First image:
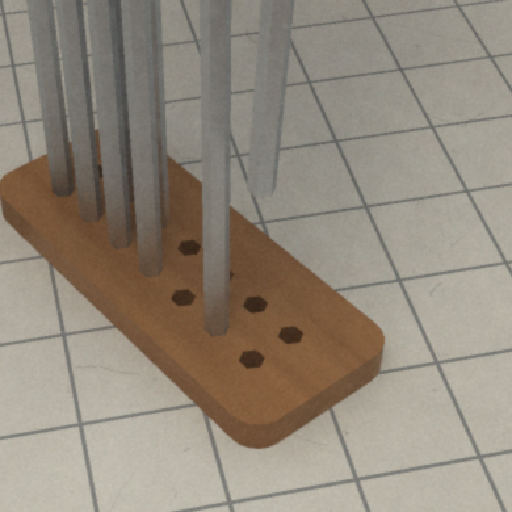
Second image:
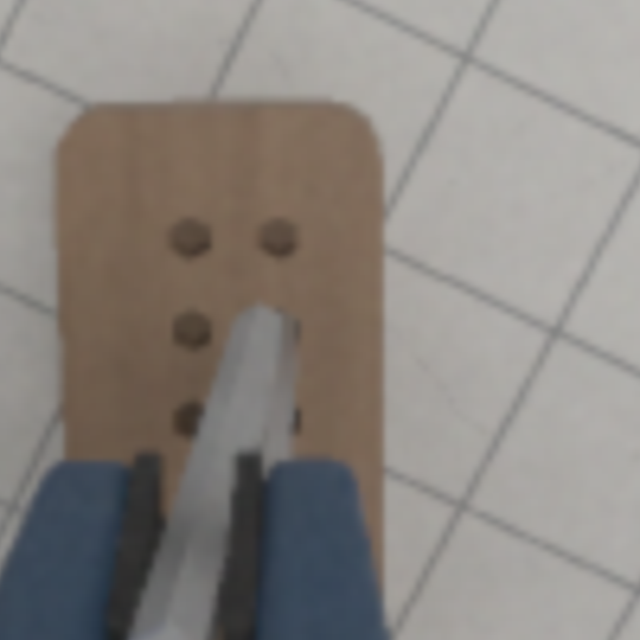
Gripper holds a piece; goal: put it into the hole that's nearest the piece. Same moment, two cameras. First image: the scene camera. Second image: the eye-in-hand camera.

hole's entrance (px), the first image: (251, 359)
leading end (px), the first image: (261, 189)
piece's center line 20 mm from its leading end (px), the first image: (270, 86)
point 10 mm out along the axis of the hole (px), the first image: (252, 322)
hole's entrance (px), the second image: (278, 238)
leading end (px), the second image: (259, 328)
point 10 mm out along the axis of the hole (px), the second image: (276, 258)
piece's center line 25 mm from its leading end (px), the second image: (240, 397)
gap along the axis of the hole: 40.8 mm
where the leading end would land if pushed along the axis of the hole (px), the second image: (273, 233)
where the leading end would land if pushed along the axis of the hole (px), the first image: (255, 359)
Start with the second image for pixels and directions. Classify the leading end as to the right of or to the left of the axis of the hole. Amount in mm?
0.5 mm left
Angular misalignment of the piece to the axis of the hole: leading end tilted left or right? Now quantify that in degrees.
1.3° right
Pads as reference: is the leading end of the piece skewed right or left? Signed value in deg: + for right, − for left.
1.6
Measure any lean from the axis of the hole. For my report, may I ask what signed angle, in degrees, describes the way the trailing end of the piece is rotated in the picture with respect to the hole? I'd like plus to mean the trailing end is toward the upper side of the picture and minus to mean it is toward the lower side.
+2.2°
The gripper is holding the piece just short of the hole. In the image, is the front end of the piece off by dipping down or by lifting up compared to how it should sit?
down
